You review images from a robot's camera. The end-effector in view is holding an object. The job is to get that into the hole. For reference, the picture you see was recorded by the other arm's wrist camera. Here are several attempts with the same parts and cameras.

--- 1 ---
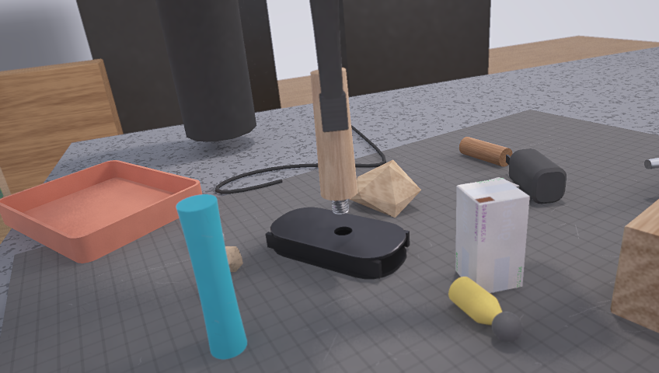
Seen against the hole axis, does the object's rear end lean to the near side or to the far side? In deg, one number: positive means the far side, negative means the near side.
0
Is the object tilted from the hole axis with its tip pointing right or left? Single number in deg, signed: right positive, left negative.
0
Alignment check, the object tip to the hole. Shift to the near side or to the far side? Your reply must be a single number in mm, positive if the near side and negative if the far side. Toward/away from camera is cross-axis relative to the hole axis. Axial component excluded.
0
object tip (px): (340, 211)
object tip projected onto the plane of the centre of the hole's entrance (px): (342, 231)

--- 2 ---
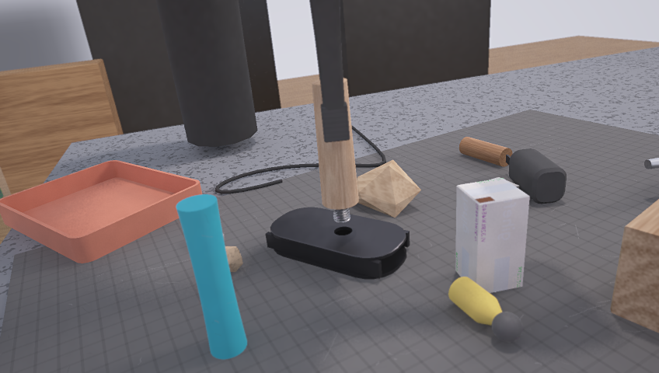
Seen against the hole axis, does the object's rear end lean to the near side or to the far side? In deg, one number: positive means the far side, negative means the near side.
0
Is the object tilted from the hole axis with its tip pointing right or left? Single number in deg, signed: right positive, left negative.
0
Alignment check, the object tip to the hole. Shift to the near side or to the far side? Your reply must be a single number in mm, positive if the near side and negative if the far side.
0
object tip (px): (342, 219)
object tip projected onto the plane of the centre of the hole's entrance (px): (343, 231)

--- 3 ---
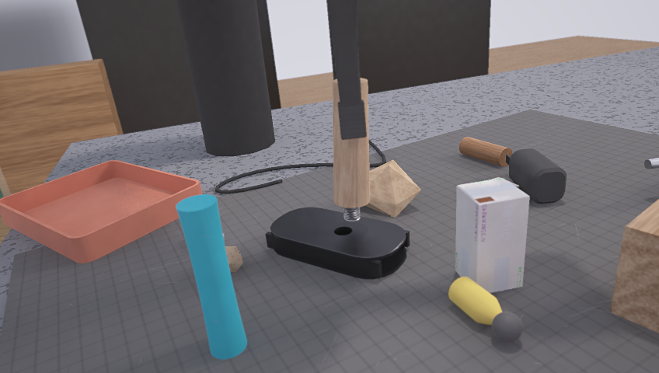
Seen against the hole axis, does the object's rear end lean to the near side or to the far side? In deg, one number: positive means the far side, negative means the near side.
0
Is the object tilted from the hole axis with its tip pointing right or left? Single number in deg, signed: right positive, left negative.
-4
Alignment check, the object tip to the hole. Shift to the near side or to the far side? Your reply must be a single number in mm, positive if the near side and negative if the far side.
3
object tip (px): (352, 218)
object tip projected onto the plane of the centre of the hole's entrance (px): (352, 228)

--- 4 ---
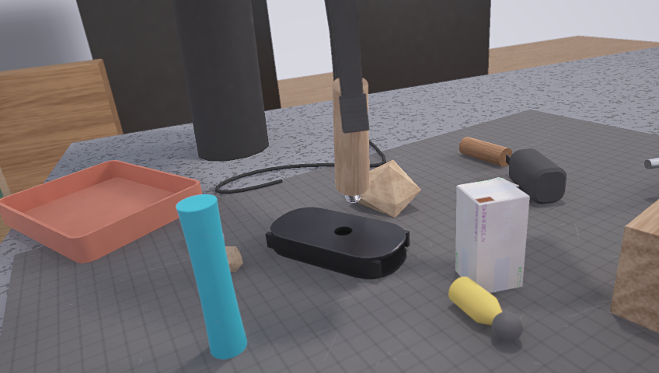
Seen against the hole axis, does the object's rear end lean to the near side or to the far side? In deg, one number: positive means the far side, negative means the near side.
-19
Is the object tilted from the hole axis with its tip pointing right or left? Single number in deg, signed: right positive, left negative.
-2
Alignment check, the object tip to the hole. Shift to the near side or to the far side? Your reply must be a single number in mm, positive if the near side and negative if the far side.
24
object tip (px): (352, 198)
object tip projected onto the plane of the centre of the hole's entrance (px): (353, 212)

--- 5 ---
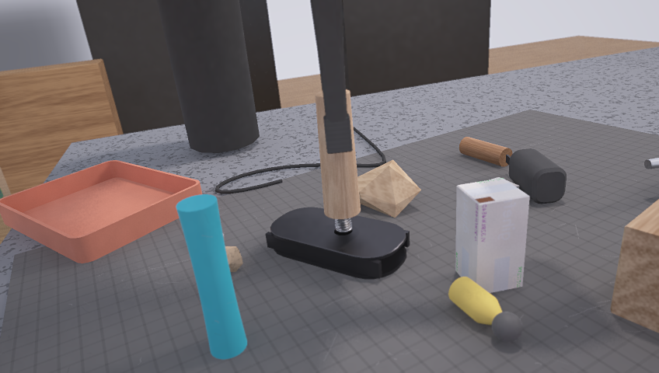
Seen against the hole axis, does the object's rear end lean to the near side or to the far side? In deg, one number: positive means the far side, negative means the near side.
0
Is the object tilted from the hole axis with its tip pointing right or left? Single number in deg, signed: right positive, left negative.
0
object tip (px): (343, 228)
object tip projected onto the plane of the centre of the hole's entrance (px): (344, 230)

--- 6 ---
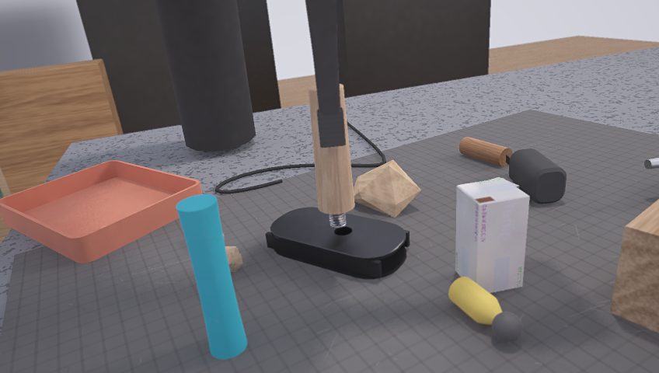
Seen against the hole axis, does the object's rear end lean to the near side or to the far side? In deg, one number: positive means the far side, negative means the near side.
1
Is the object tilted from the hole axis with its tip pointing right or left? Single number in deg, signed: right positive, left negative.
0
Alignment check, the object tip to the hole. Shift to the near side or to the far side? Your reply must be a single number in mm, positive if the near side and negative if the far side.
0
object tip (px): (338, 224)
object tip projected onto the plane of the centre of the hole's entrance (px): (338, 231)

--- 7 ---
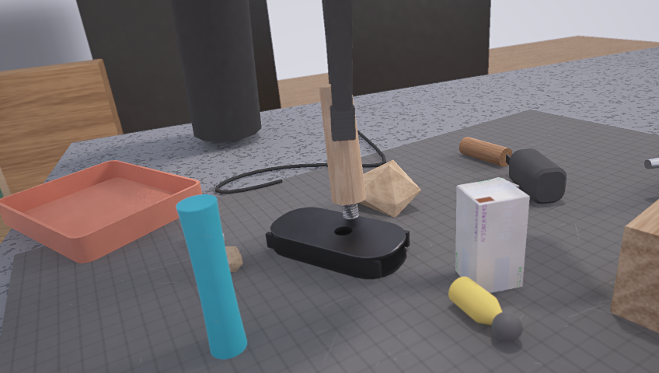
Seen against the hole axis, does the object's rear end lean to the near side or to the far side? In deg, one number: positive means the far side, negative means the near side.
5
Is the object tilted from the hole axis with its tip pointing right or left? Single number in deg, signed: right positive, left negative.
2
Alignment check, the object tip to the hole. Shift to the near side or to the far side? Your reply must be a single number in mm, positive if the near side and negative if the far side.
15
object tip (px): (351, 216)
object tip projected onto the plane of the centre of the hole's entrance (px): (351, 219)

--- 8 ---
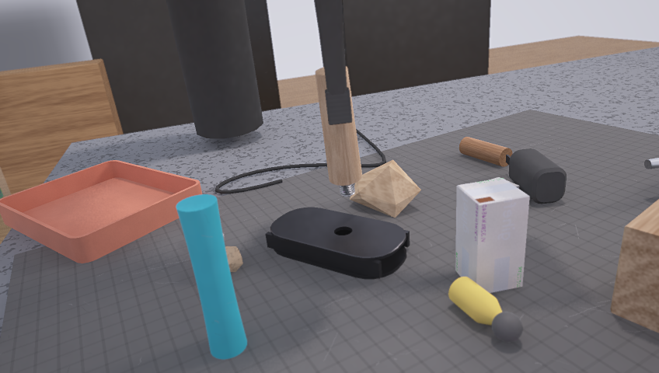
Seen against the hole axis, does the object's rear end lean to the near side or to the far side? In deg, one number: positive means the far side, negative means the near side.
-7
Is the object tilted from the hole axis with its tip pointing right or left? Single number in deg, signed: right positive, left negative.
2
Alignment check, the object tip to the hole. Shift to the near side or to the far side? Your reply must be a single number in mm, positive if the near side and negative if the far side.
32
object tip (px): (347, 192)
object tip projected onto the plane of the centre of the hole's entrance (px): (349, 207)
